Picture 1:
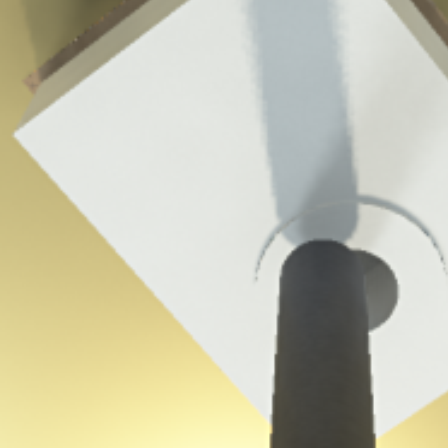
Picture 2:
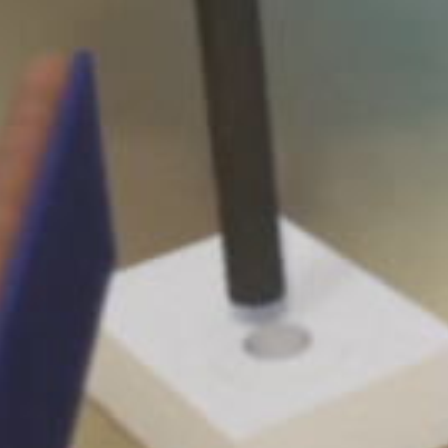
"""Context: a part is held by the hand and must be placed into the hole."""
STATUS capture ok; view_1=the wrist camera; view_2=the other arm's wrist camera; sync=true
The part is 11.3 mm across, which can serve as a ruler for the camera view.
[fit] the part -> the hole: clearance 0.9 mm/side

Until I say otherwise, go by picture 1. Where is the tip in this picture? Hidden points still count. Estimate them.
[322, 278]
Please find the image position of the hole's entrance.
[351, 292]
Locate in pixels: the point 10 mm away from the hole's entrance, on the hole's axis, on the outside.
[352, 326]
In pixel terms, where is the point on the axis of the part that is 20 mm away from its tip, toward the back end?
[322, 352]
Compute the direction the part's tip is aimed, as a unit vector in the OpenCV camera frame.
[0.00, -0.30, 0.95]
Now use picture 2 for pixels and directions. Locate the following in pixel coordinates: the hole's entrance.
[277, 341]
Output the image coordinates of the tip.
[256, 292]
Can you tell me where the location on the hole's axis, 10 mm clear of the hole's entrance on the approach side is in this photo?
[273, 295]
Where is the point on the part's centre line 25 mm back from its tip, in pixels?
[244, 174]
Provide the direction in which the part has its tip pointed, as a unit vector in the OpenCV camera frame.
[0.05, 0.91, 0.42]
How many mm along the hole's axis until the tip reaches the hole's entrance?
7 mm
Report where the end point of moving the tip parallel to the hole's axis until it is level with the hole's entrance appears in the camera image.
[259, 326]
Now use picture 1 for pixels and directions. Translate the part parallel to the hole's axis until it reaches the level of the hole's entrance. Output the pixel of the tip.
[322, 254]
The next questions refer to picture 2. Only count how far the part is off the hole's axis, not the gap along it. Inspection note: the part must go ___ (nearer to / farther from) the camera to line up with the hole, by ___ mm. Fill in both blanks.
Nearer to, 6 mm
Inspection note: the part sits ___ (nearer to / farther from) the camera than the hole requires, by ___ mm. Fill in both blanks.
Farther from, 6 mm
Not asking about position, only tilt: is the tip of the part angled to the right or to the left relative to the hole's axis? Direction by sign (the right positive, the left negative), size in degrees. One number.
0
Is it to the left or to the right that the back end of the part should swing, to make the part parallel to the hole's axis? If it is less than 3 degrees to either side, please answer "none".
none
